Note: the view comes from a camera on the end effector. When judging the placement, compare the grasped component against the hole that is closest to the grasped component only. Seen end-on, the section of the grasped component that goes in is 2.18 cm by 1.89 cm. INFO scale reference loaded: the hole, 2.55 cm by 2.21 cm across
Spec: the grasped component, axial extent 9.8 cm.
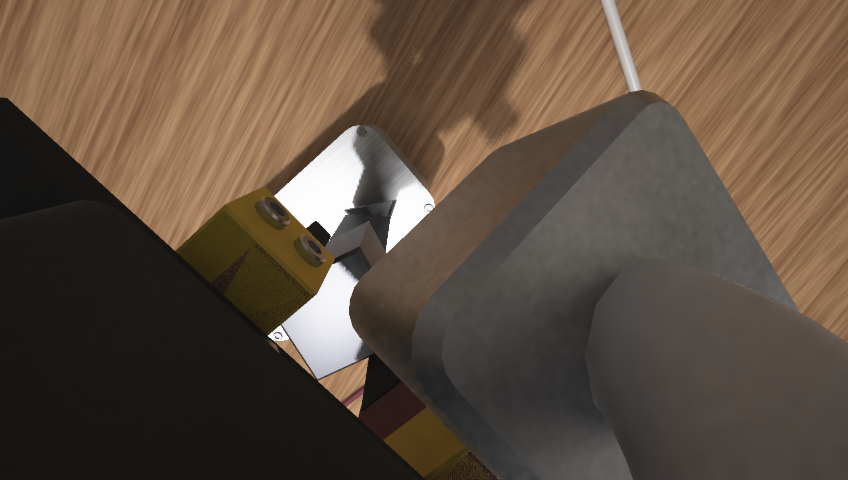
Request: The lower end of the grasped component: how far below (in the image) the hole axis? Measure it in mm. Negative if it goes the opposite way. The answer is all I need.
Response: 1.8
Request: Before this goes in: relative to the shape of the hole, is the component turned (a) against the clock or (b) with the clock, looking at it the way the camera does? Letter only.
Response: b
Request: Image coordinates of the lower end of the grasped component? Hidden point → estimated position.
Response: (368, 227)
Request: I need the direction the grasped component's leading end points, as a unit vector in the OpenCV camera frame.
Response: [-0.04, -0.27, 0.96]
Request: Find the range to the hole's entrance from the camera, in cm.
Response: 21.6 cm
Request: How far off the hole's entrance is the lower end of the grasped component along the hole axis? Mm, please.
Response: Unclear when looking along the axis: about 0 to 18 mm. A look from the side would settle it.
